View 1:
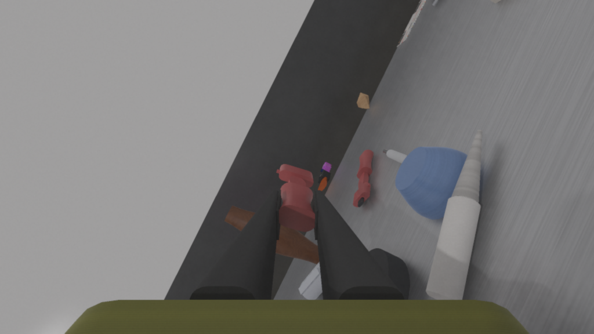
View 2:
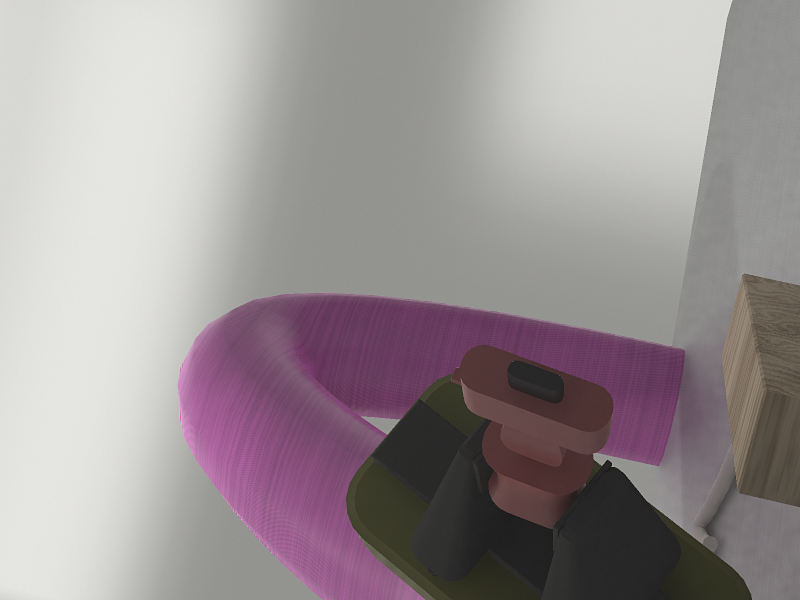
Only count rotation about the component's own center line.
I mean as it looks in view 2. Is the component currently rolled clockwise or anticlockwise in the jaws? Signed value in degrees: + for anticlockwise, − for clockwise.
18
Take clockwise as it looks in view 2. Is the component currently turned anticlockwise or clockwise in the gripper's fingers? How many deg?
anticlockwise, 18°
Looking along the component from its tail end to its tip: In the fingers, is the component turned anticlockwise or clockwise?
clockwise
